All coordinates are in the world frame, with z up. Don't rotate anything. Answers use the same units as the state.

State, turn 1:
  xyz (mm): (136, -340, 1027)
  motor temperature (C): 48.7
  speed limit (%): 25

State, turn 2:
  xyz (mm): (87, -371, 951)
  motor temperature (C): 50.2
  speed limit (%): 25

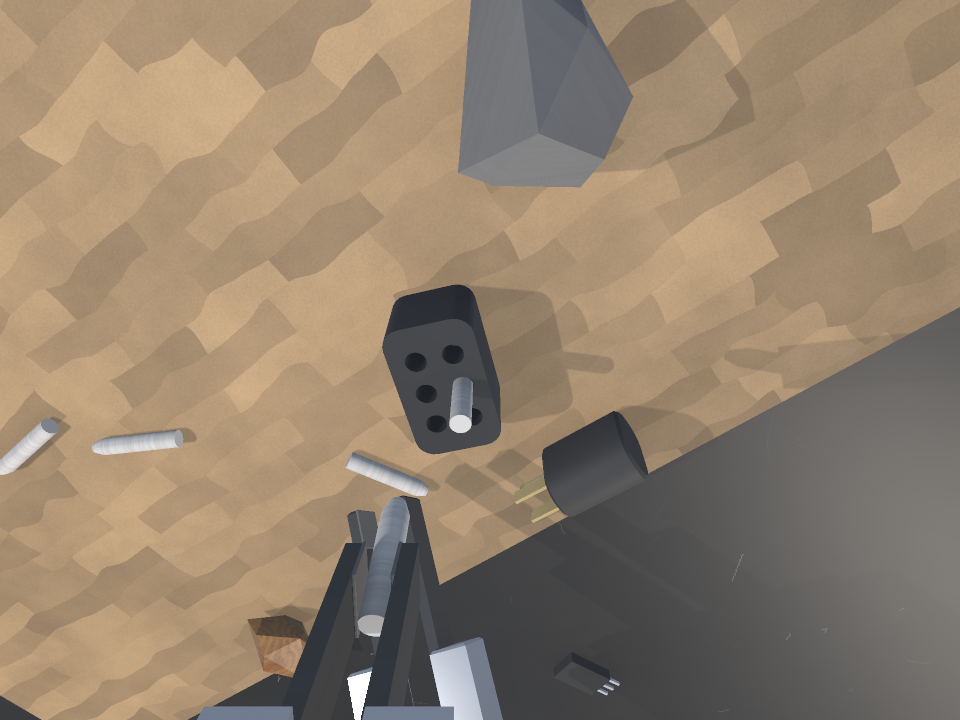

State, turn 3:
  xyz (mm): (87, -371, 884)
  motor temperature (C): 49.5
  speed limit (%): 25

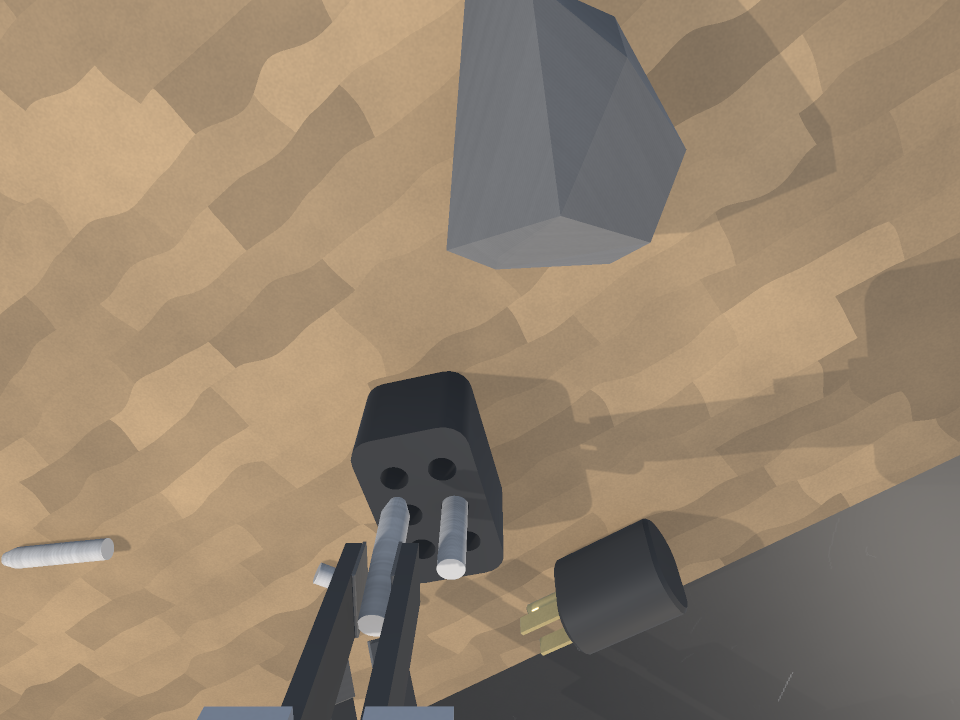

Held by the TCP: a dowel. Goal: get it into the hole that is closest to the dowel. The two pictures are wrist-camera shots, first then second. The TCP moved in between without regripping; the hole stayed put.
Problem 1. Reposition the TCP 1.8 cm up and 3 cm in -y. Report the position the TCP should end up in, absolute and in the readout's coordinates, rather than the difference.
(87, -401, 902)
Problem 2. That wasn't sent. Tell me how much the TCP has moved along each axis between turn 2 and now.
(0, 0, -67)
